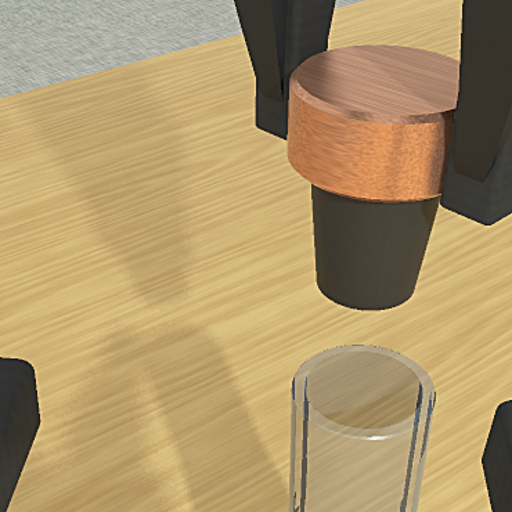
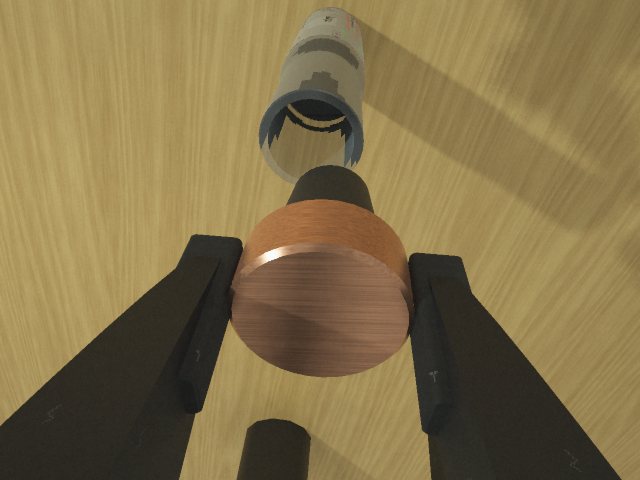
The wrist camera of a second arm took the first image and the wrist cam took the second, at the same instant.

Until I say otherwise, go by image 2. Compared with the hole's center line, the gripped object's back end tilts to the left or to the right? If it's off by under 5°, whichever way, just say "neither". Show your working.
Tip at [330, 200]
30 mm back along its center line: [323, 282]
If it were straight, that would be at [324, 279]
The difference has a component of 1.1 px to the left
At about 5.3 px/mm, that's 1.1 / 5.3 = 0.2 mm
Its back end leans asin(0.2 / 30) = 0° that way
Answer: neither
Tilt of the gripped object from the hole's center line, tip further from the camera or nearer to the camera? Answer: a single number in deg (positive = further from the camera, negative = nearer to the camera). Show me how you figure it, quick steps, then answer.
Tip at [330, 200]
30 mm back along its center line: [323, 282]
If it were straight, that would be at [324, 279]
The difference has a component of 2.9 px further from the camera
At about 4.07 px/mm, that's 2.9 / 4.07 = 0.7 mm
Its back end leans asin(0.7 / 30) = 1° that way, so its tip points nearer to the camera
Answer: -1
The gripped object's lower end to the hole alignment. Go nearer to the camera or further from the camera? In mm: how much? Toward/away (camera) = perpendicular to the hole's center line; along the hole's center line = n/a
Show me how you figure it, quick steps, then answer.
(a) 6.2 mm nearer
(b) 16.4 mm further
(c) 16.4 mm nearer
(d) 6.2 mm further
Image 2: tip at [330, 200], hole at [310, 142]
Image 1: tip at [365, 282], hole at [363, 388]
Let g be the gap along the axis, d the offset away from image 2's camera, and s the offset to the right in image 2
s ≈ 7.1 mm
In image 2 it looks 12.5 mm out along the axis: 0.39 g + 0.92 d - 0.07 s = 12.5
In image 1 it looks 20.3 mm out along the axis: 0.76 g + 0.5 d + 0.42 s = 20.3
Solving: g = 18.7 mm, d = 6.2 mm
Answer: a
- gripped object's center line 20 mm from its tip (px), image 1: [375, 188]
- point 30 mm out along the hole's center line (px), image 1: [375, 260]
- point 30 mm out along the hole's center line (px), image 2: [300, 197]
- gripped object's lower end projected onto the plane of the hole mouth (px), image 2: [333, 166]
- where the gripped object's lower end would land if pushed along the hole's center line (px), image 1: [358, 358]
